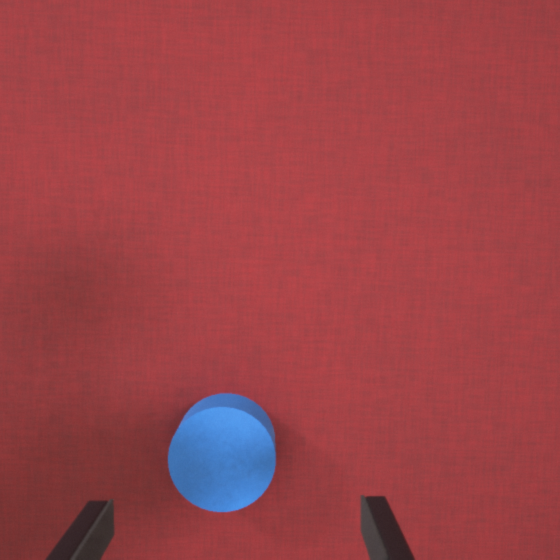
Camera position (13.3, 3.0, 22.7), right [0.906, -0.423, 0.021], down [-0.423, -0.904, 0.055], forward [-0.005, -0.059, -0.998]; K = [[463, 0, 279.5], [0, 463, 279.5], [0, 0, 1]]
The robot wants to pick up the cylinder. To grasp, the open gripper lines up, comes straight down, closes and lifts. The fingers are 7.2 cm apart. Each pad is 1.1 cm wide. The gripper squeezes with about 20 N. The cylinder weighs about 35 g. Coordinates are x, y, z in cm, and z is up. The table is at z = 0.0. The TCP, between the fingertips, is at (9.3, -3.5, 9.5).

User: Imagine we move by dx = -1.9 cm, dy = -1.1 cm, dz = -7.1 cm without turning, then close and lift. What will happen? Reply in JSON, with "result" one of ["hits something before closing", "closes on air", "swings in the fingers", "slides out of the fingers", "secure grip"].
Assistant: {"result": "closes on air"}

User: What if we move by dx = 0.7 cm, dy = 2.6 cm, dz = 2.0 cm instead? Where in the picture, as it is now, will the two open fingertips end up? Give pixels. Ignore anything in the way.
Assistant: (65, 457) and (358, 453)
